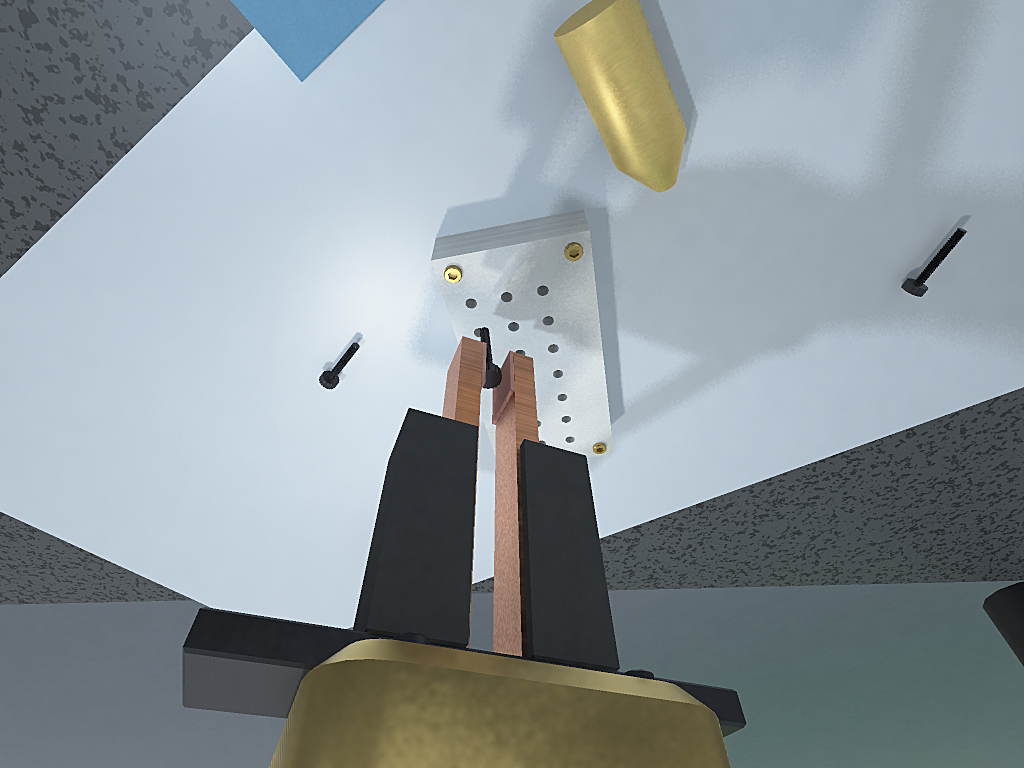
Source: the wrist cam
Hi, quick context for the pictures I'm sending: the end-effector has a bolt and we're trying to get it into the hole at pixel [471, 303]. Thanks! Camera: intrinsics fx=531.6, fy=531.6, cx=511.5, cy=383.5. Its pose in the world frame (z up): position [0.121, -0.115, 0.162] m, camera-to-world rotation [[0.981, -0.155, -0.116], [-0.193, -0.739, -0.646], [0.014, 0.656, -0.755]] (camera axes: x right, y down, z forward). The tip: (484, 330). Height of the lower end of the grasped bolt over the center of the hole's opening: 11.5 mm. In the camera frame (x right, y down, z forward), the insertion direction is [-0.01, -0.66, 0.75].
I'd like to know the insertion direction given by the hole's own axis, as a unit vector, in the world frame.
[0.00, 0.00, -1.00]
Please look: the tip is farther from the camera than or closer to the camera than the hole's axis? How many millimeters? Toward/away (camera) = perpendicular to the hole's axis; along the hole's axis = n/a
Farther, 2.2 mm
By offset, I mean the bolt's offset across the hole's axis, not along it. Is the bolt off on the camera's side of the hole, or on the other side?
the other side
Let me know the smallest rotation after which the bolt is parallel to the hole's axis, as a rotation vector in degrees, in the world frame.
[-1, -5, 0]
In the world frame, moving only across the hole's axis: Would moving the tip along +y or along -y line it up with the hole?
+y
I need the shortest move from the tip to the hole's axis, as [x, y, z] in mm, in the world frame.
[-3.9, 3.5, 0.0]
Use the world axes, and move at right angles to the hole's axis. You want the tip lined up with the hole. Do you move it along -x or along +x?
-x
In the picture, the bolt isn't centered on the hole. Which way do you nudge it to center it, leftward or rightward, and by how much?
Leftward, 4.7 mm
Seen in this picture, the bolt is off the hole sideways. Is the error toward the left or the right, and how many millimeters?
Toward the right, 4.7 mm
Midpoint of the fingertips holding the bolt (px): (489, 363)
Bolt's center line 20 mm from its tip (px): (488, 372)
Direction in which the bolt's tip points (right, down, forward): [-0.10, -0.66, 0.75]
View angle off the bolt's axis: 36°
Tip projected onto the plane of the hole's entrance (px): (485, 310)
